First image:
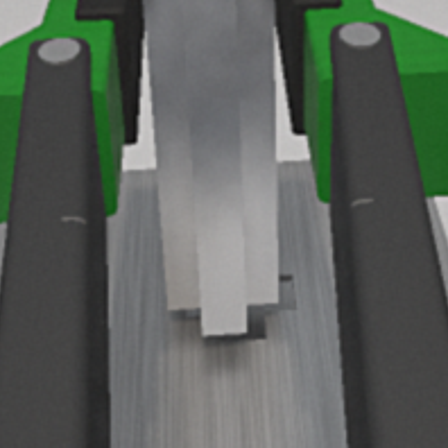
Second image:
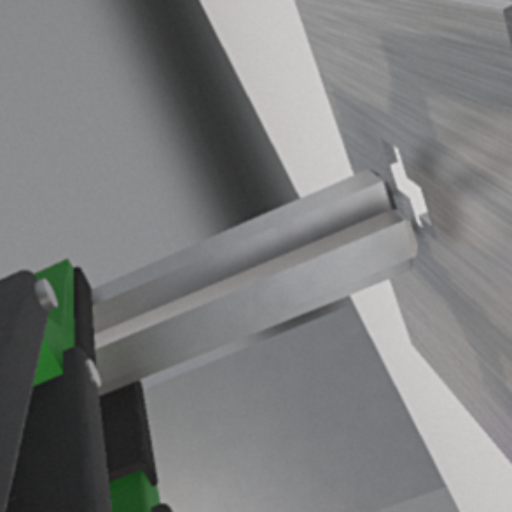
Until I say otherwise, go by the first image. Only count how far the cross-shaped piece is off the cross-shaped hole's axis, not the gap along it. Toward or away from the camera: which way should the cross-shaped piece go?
Away from the camera

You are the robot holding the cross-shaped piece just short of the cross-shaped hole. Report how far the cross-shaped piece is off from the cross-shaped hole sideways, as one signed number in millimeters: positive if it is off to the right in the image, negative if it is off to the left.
-3.3 mm

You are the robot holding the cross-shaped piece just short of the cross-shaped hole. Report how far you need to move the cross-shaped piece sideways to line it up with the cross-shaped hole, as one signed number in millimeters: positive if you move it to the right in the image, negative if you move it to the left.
+3.3 mm

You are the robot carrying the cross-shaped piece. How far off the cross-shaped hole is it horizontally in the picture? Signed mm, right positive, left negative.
-3.3 mm
